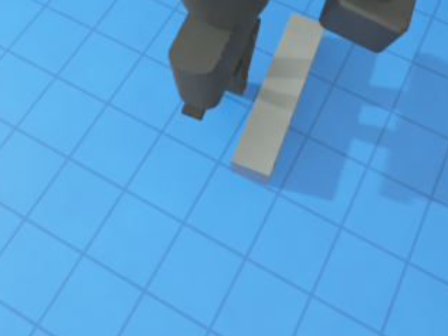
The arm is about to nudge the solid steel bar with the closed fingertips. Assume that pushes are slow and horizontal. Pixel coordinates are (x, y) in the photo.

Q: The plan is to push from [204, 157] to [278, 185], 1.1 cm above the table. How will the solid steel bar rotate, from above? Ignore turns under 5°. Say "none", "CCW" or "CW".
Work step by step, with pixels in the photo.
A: In the photo, it goes mostly right.
The center of mass is at [280, 95].
The push's line passes below the center of mass.
Pushing right, below the center of mass, turns it counterclockwise.
Answer: CCW
